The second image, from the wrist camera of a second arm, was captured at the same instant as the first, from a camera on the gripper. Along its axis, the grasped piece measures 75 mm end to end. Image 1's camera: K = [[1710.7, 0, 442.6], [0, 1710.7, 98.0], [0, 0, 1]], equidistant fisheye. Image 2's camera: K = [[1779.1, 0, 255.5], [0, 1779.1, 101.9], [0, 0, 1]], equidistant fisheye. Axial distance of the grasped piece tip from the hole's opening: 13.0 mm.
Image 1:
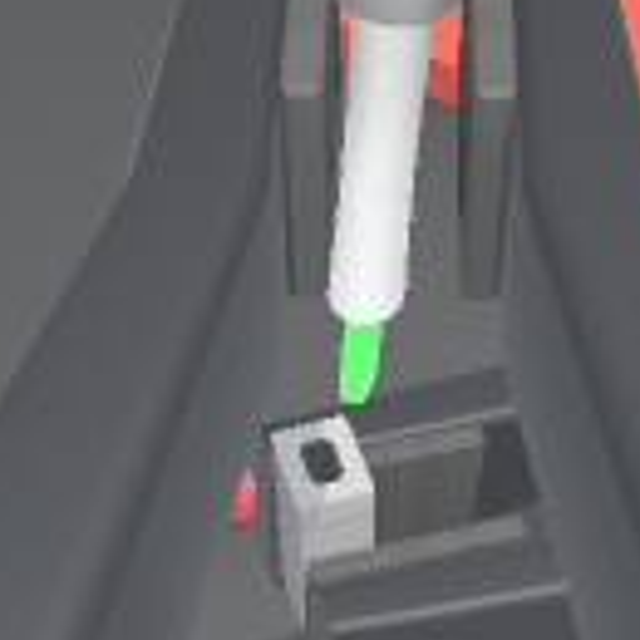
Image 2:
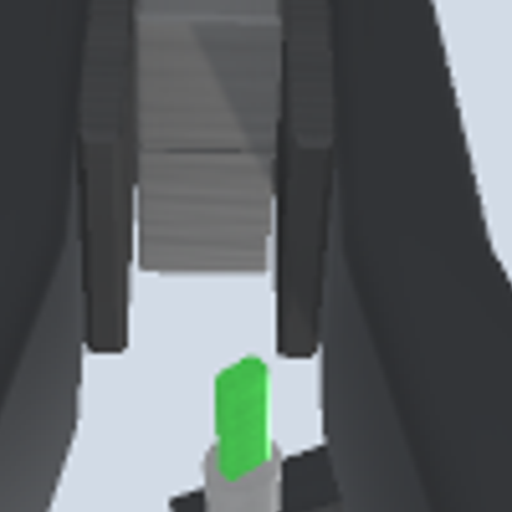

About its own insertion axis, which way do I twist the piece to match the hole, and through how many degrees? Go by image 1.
Counterclockwise, through 36.9 degrees.

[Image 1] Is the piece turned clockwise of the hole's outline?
Yes.

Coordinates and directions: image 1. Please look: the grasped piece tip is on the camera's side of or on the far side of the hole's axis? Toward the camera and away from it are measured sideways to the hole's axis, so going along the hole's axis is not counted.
Camera's side

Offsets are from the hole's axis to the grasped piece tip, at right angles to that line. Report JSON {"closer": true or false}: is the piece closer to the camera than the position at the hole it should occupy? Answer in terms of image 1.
{"closer": true}

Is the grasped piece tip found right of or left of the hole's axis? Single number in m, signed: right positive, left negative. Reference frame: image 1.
+0.003
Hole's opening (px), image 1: (321, 461)
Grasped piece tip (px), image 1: (357, 385)
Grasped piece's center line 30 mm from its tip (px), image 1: (384, 110)
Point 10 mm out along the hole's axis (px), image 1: (317, 388)
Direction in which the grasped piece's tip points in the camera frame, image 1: [-0.10, 0.75, 0.65]
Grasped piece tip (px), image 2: (242, 372)
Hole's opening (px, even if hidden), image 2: (203, 234)
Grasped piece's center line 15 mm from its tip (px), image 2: (242, 488)
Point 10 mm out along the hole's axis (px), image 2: (202, 320)
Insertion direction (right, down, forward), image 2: [0.04, -0.69, -0.72]
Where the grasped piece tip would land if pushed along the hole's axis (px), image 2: (247, 264)
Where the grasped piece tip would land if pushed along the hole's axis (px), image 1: (360, 480)

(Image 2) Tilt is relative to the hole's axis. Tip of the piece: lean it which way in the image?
Right

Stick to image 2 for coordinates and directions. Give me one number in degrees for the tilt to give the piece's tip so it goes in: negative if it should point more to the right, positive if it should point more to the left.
-2.0°

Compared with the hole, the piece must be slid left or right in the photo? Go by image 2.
Left

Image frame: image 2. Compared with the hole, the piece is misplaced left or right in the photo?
Right
